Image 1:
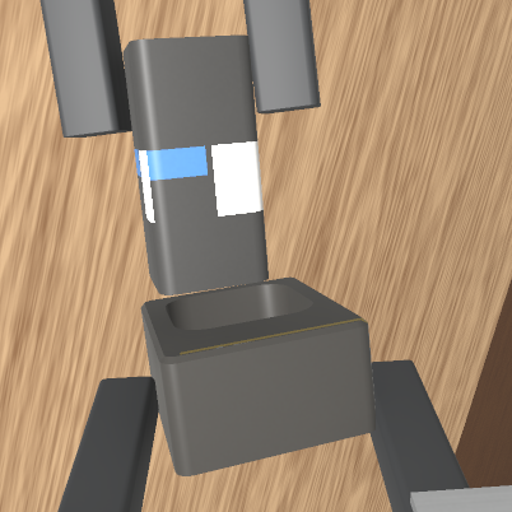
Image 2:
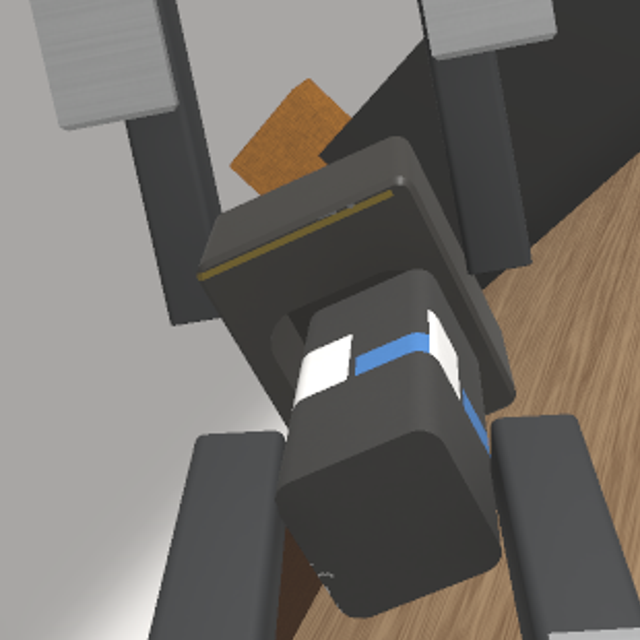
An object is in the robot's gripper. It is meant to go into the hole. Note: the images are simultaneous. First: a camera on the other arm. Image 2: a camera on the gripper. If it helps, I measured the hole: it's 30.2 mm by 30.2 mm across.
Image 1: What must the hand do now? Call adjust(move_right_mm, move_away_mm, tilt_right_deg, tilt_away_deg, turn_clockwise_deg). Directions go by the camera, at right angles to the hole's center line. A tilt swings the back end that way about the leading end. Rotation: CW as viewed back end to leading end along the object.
adjust(5.5, 6.8, -2, 2, 1)

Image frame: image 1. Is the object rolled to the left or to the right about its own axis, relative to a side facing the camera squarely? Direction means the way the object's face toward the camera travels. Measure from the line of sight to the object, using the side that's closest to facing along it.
Right

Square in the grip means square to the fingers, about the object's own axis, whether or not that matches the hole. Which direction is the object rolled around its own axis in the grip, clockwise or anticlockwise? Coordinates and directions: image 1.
Anticlockwise
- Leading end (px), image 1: (207, 276)
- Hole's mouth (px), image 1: (236, 304)
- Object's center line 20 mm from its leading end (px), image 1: (197, 182)
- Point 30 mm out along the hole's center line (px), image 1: (219, 171)
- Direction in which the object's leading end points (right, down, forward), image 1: [0.08, 0.98, 0.20]
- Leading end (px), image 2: (394, 346)
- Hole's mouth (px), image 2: (373, 362)
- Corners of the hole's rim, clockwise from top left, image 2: (256, 326), (416, 257), (486, 396), (334, 459)
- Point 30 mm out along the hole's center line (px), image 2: (374, 465)
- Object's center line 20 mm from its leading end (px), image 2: (392, 410)
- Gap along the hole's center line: 8.6 mm
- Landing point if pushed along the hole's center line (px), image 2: (393, 321)
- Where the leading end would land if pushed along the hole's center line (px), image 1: (212, 315)
